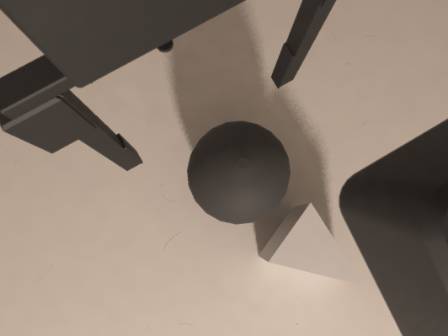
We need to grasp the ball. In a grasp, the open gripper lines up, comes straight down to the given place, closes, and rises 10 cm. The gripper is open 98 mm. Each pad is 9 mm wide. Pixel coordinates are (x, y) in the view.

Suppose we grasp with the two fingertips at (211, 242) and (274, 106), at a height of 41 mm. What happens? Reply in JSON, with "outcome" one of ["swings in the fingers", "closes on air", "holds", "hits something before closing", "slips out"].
{"outcome": "holds"}
